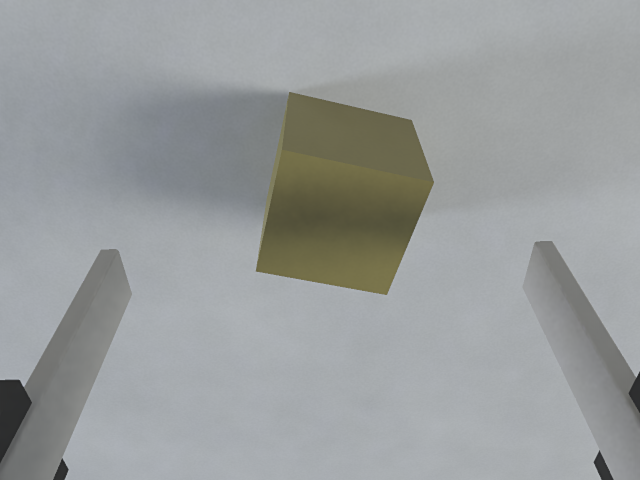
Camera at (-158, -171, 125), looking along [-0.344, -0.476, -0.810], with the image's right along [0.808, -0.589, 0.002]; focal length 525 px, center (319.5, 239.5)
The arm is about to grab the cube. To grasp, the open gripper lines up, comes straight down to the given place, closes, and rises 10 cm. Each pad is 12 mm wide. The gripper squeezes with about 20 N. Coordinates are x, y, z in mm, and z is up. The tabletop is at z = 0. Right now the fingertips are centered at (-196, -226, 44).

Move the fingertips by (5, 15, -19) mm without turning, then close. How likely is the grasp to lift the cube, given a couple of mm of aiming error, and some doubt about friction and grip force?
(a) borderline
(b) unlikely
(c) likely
c

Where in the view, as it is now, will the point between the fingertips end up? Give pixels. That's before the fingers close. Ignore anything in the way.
(301, 155)
